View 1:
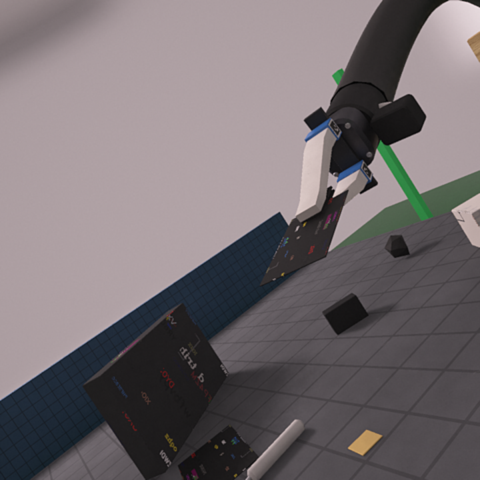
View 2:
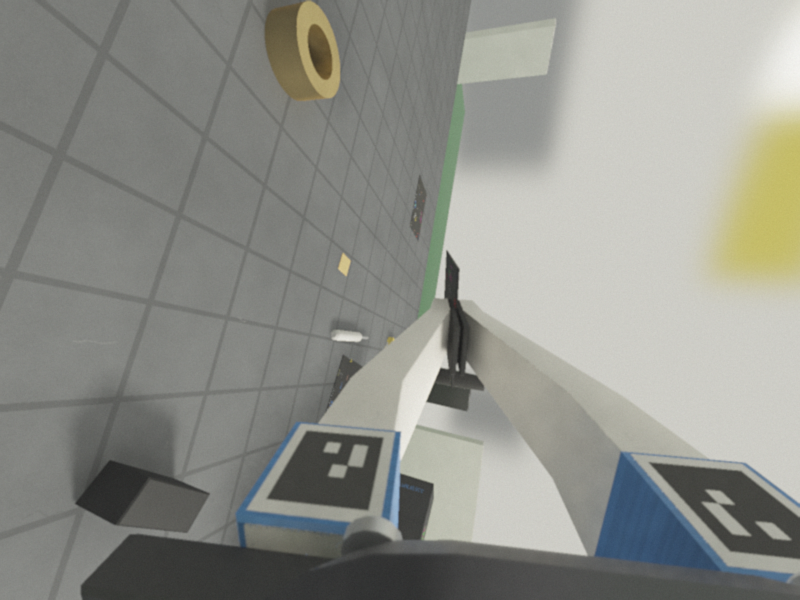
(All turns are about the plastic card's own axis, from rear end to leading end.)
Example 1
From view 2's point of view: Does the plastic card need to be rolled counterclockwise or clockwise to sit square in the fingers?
Clockwise

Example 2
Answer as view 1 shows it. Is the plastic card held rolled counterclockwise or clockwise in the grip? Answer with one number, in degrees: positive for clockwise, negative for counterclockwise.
2
